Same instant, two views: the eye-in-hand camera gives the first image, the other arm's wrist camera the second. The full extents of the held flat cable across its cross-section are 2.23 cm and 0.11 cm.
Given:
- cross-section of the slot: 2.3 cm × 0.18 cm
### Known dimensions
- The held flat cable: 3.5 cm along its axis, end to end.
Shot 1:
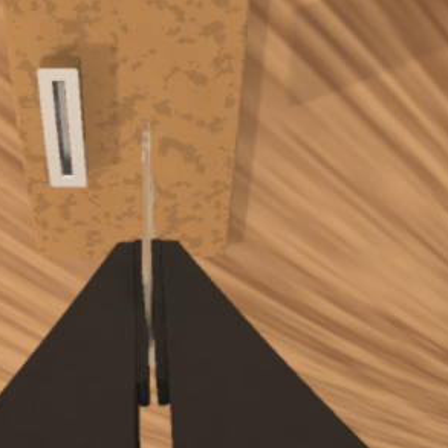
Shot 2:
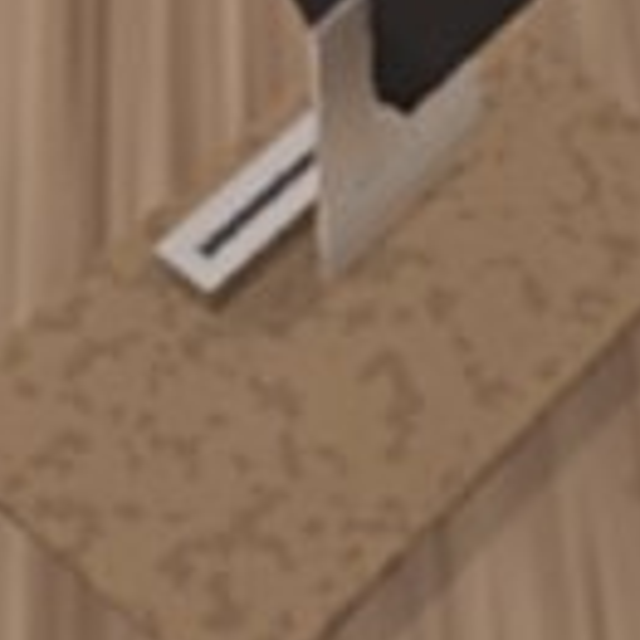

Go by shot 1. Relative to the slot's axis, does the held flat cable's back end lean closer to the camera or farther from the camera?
closer

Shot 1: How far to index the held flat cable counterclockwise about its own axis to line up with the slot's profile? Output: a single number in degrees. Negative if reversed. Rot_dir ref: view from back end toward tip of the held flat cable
-2

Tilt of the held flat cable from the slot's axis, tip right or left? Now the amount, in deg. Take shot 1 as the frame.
1° right

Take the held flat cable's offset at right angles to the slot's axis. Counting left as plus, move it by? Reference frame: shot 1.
16.7 mm

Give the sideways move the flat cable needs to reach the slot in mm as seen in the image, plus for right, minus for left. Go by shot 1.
-16.7 mm
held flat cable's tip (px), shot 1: (148, 169)
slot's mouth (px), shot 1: (63, 131)
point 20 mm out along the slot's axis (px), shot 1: (49, 199)
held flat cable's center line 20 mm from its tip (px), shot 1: (149, 248)
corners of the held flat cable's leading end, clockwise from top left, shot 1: (142, 118), (149, 118), (154, 214), (148, 215)
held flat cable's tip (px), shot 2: (401, 207)
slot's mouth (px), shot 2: (280, 182)
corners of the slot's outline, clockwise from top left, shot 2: (195, 246), (350, 110), (363, 119), (208, 256)
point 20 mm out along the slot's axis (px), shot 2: (268, 58)
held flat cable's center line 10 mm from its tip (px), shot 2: (401, 142)
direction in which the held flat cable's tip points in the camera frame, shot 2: [-0.01, 0.50, 0.86]
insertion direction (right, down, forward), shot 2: [0.00, 0.48, 0.88]
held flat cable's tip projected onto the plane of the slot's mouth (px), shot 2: (402, 273)
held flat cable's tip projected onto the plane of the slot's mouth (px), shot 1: (148, 132)
